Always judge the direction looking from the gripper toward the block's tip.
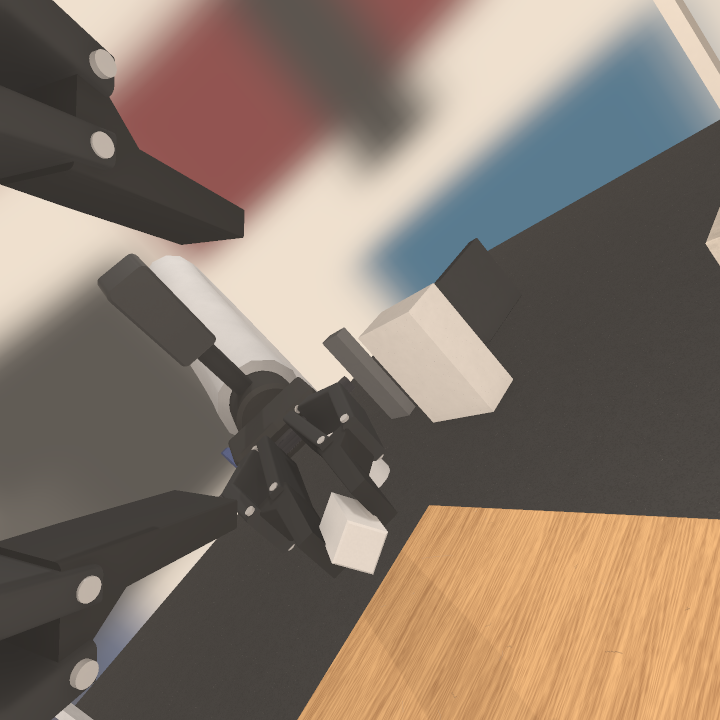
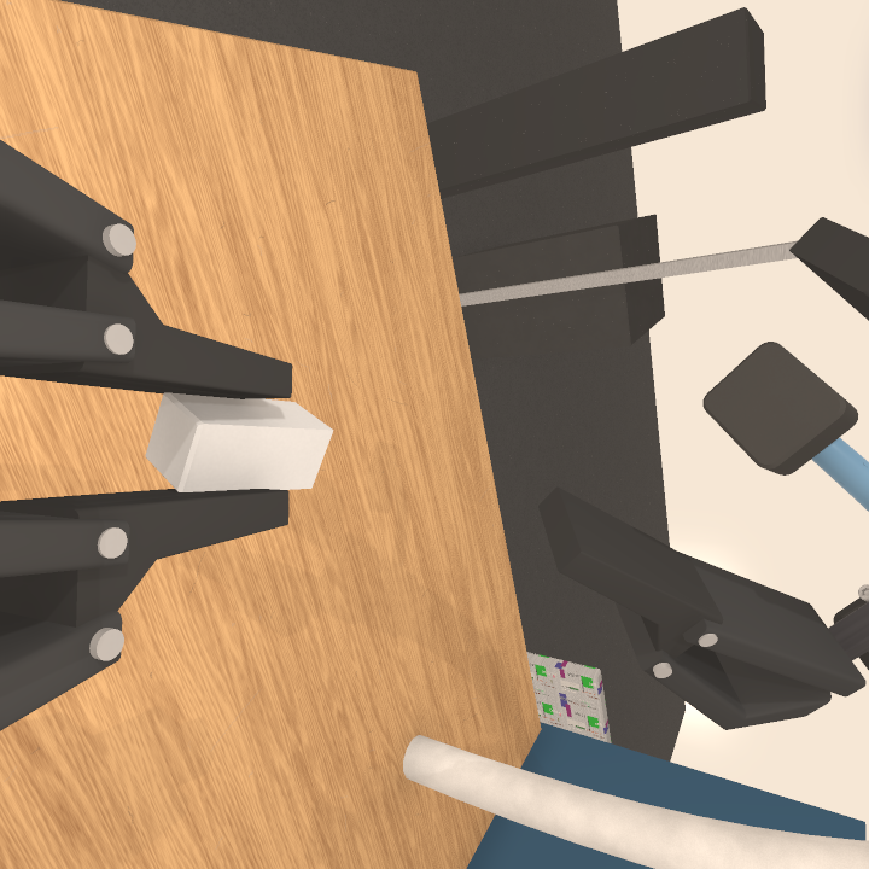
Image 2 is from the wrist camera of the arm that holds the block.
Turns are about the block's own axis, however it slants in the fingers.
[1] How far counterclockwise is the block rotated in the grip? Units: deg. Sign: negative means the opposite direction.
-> -27

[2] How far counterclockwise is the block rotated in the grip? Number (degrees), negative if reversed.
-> -27

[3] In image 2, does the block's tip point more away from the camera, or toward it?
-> Away
